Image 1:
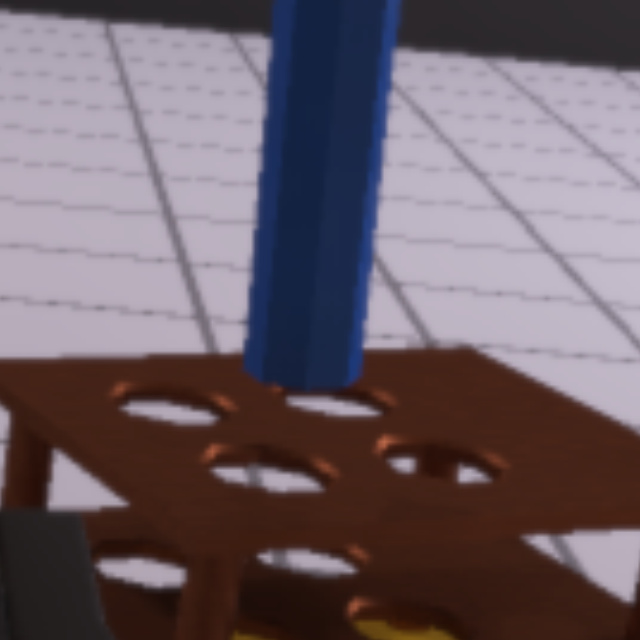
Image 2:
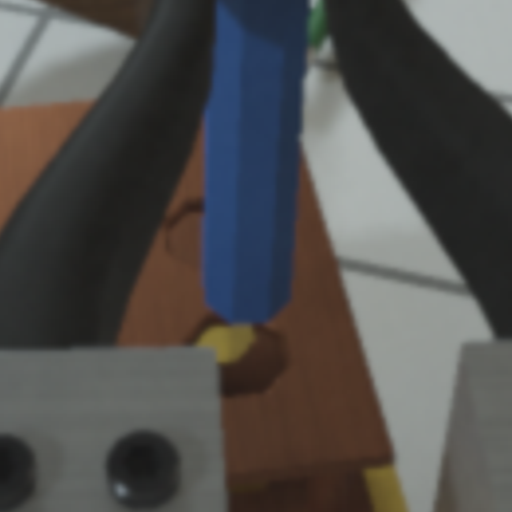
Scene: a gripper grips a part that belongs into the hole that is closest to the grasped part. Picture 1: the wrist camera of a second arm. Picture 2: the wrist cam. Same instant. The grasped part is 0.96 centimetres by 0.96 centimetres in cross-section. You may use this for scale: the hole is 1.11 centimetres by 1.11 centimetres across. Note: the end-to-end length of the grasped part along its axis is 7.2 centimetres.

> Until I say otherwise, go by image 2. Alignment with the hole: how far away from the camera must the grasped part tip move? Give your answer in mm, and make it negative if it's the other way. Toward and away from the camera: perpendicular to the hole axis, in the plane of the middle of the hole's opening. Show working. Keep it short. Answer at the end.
Image 2: leading end at [246, 287], hole at [237, 351]
Image 1: leading end at [301, 372], hole at [269, 466]
Let g be the gap along the axis, d the offset away from image 2's camera, and s the offset to the right in image 2
s ≈ 0.9 mm
In image 2 it looks 6.8 mm out along the axis: 0.64 g + 0.77 d = 6.8
In image 1 it looks 8.7 mm out along the axis: 0.95 g + 0.12 d - 0.29 s = 8.7
Solving: g = 9.3 mm, d = 1.1 mm
So: -1.1
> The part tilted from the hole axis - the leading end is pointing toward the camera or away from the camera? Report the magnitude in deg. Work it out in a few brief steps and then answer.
If it were straight, the part would be seen about 42° from end-on
It's seen about 38° from end-on
Its top leans 42 - 38 = 4° toward the camera, so its leading end points away from the camera
So: away, 4°
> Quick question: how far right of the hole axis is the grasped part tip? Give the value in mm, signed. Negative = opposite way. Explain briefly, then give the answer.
Leading end at [246, 287], hole at [237, 351]
Gap along the axis ≈ 9.3 mm
Pushed straight in, it lands at [245, 344]
Its miss has a component of 7.5 px right
Scale that way ≈ 8.68 px/mm
Offset = 7.5 / 8.68 = 0.9 mm
So: 0.9
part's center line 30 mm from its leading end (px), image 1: [333, 35]
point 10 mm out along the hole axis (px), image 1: [286, 361]
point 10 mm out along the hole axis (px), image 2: [238, 291]
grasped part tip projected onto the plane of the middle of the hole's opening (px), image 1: [285, 469]
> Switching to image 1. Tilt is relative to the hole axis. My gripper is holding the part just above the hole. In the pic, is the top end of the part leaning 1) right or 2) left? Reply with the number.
2
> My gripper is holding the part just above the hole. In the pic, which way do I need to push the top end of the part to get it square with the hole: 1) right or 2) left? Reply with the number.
1
